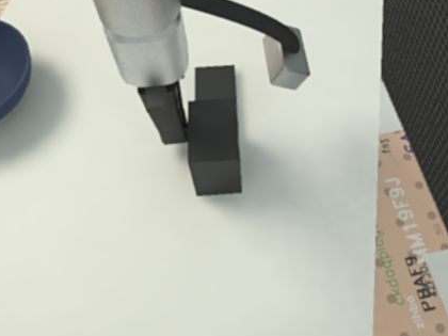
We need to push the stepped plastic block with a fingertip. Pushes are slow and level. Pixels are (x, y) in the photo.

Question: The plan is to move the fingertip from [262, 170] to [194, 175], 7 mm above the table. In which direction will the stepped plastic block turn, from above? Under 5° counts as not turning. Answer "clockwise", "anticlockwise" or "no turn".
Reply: clockwise
